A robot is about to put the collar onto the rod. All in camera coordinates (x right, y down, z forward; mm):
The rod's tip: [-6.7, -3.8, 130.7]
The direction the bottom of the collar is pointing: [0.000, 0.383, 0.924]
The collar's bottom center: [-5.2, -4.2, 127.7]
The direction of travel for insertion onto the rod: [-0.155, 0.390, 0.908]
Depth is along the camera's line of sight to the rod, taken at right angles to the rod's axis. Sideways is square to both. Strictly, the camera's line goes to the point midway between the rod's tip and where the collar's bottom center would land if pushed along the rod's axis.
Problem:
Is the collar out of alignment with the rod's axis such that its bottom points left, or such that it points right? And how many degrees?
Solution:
Right, 9 degrees

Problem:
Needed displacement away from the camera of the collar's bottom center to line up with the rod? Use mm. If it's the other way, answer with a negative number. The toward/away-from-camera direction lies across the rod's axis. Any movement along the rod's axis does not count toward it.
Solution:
+0.6

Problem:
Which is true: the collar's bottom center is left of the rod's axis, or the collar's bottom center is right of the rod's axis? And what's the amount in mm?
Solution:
Right, 1.2 mm

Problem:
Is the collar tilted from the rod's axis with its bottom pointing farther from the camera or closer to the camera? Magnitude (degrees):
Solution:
Farther, 3 degrees
